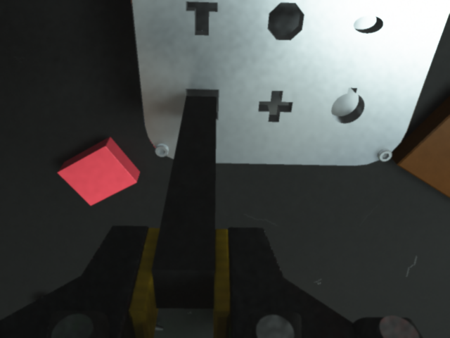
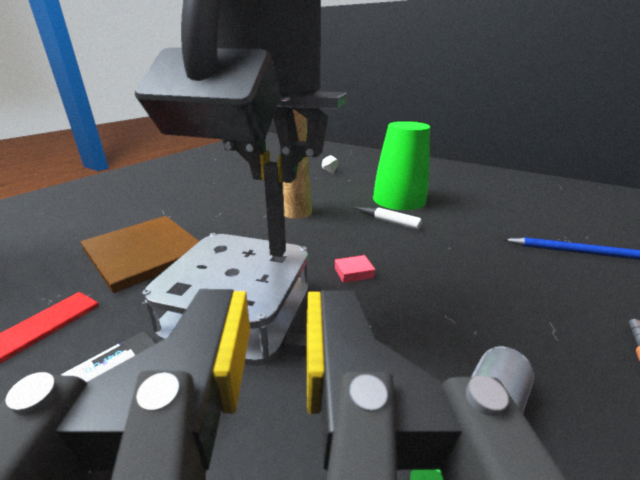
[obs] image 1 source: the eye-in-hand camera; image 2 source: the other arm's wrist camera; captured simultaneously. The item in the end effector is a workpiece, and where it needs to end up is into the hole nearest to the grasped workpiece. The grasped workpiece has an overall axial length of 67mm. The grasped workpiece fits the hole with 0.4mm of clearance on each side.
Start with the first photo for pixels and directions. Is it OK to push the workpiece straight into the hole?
Yes. It's lined up and straight, so push it straight in.
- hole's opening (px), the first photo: [202, 104]
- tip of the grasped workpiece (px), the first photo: [201, 110]
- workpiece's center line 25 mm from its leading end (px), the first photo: [197, 151]
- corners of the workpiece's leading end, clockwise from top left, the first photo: [186, 95], [216, 96], [216, 124], [187, 123]
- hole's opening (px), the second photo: [278, 258]
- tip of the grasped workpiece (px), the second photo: [278, 253]
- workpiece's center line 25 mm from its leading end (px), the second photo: [276, 222]
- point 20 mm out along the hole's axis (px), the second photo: [277, 234]
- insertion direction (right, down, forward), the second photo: [0.00, 0.88, 0.48]
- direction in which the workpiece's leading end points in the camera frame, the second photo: [0.00, 0.88, 0.48]
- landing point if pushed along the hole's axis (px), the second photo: [278, 258]
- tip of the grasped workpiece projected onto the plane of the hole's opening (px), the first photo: [202, 104]
